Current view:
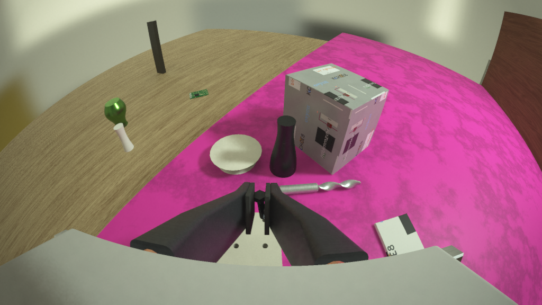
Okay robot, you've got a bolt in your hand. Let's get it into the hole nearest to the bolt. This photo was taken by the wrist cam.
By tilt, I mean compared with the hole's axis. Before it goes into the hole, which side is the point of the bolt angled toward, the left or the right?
It's angled toward the right.

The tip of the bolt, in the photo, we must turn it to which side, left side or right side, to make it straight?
left
